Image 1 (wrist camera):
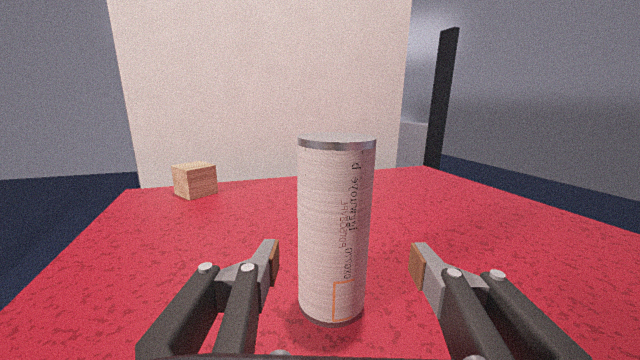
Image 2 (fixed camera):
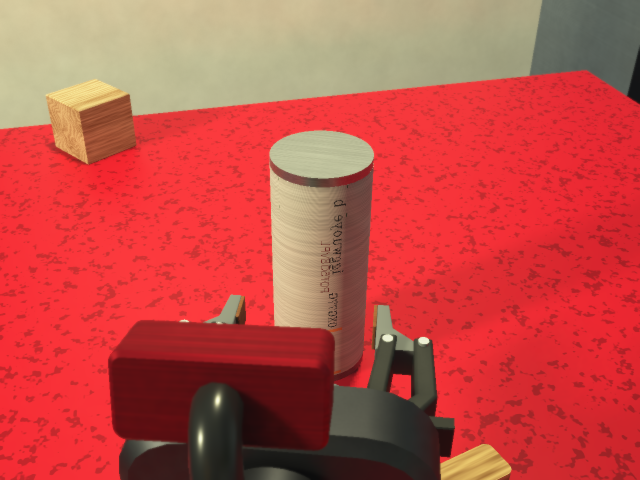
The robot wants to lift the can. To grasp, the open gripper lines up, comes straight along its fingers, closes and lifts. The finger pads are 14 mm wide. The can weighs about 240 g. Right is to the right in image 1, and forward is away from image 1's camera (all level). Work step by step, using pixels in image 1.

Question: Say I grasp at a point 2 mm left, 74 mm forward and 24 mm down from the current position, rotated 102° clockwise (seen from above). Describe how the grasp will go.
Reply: Open fingertips: (323, 247) and (337, 212)
Their height above the table: 66 mm
Way in: clear.
The fingers overlap it by 25 mm from their tips.
Width at the pads: 52 mm
Once gripped, the pads press on it head-on.
Weight: about 240 g
Center of mass: (333, 226)
The pads can hold that.
Answer: It's held firmly, and lifts cleanly.
